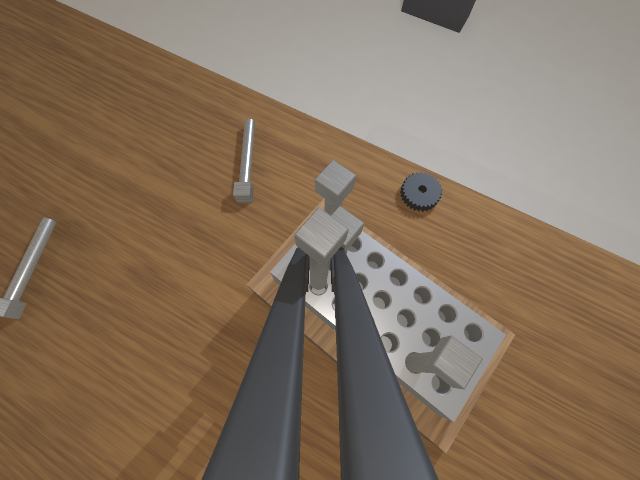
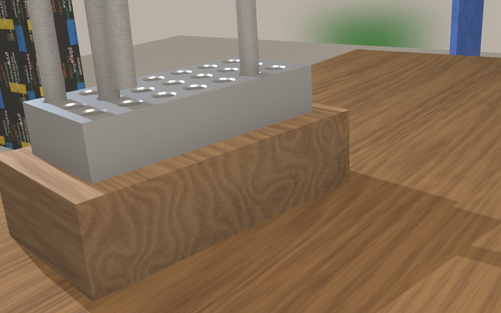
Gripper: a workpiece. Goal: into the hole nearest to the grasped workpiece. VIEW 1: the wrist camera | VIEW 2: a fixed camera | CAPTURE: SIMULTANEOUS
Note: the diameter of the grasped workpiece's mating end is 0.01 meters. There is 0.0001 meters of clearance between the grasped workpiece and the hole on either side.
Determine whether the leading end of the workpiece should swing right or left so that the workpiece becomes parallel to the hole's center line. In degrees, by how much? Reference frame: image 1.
Right, 1 degree
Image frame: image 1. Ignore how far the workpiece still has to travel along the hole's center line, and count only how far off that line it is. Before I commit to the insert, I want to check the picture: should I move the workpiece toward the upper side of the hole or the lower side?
Move it toward the lower side in the picture.
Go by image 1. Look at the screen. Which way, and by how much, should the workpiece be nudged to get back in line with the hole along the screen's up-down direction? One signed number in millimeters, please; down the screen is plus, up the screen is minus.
+1.0 mm
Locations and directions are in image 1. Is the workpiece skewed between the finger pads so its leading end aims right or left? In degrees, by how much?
Left, 1 degree
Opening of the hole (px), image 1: (318, 285)
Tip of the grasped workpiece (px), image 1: (318, 281)
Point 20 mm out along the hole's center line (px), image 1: (318, 278)
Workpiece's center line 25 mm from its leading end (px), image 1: (319, 271)
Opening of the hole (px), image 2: (130, 103)
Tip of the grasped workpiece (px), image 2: (125, 86)
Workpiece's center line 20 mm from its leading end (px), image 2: (120, 40)
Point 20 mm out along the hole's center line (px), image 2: (124, 58)
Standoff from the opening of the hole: 7.3 mm
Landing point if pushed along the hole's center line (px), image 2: (127, 103)
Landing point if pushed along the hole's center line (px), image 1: (318, 284)
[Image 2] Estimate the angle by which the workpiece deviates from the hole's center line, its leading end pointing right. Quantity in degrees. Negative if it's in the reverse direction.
-1
